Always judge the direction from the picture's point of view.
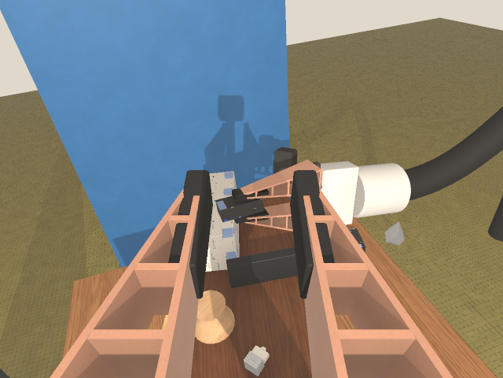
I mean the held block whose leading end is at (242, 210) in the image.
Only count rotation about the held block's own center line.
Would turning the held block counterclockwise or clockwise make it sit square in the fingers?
clockwise
